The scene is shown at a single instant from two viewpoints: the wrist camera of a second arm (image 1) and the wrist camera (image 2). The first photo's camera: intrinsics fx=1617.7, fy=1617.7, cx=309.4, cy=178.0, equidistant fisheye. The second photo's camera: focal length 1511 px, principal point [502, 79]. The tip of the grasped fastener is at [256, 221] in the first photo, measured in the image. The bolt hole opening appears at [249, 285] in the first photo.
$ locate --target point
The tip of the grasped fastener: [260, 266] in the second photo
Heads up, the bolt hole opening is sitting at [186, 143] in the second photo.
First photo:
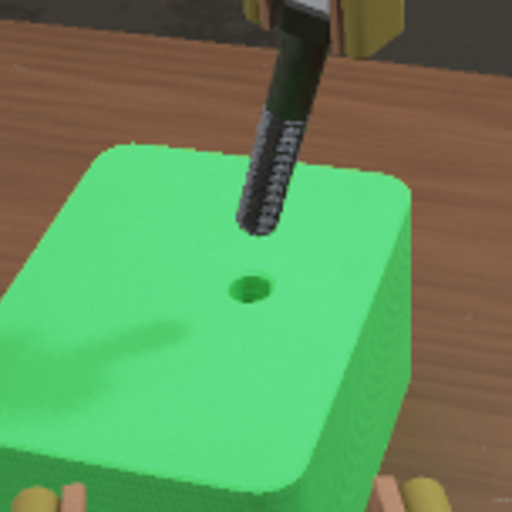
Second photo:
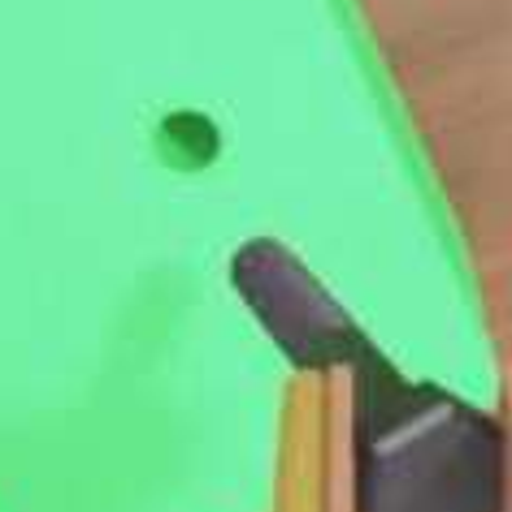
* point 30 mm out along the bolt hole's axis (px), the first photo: [239, 157]
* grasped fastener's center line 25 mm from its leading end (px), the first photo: [283, 123]
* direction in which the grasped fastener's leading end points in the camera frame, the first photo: [-0.20, 0.67, 0.71]
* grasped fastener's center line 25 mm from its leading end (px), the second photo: [327, 348]
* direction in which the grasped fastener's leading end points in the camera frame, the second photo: [-0.41, -0.21, 0.89]
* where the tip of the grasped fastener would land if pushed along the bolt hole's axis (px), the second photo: [271, 201]
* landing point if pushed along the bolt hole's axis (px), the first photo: [264, 327]
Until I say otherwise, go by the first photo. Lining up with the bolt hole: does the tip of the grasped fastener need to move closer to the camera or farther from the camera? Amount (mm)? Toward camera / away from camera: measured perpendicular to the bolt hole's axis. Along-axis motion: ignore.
13.0 mm farther
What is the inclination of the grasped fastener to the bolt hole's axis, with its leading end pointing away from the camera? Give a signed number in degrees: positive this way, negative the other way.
13
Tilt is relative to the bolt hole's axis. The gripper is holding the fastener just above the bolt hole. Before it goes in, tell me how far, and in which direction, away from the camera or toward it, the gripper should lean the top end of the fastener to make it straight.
13 degrees, away from the camera
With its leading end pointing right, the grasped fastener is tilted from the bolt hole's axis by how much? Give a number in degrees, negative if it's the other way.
-13
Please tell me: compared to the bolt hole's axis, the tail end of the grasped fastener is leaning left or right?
right
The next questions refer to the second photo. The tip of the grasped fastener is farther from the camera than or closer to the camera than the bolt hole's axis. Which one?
farther
